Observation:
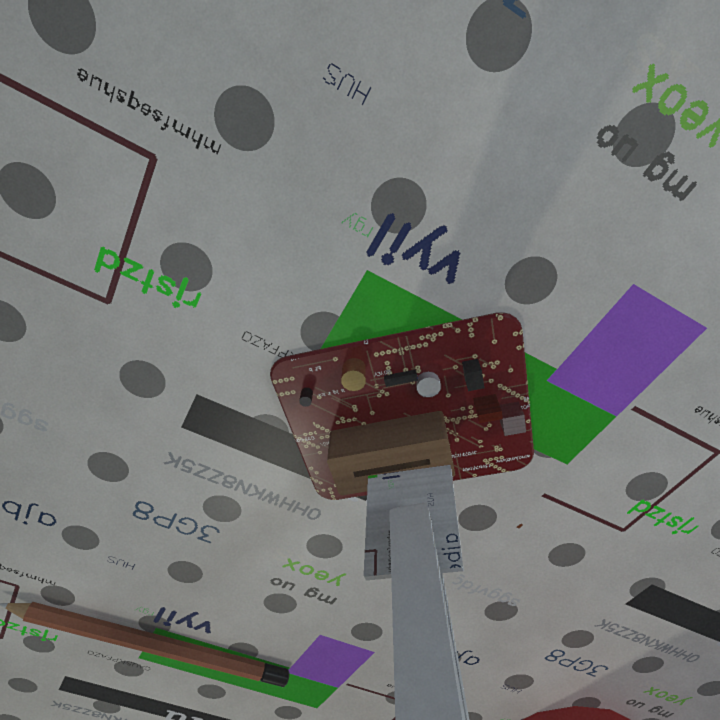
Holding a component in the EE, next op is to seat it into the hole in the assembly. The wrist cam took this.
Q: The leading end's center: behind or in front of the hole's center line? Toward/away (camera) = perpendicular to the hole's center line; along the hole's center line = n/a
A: In front
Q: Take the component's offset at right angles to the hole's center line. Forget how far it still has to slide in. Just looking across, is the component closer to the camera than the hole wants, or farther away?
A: closer
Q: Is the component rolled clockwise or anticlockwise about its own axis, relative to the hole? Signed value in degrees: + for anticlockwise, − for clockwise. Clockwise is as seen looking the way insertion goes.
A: 0
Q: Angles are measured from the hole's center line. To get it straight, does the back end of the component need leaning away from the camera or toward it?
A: Toward the camera
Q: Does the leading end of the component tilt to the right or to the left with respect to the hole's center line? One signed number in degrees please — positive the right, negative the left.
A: 2
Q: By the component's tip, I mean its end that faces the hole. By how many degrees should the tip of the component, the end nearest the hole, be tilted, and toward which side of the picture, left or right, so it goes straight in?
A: 2° to the left
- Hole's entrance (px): (391, 468)
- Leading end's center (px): (409, 472)
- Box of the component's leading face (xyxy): [368, 464, 451, 480]
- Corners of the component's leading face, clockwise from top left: (368, 475), (450, 464), (451, 469), (369, 480)
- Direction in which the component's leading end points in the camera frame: [0.05, -0.59, 0.81]
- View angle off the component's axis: 48°
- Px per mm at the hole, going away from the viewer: 2.4
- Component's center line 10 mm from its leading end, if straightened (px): (411, 498)
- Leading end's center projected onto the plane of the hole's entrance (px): (407, 449)
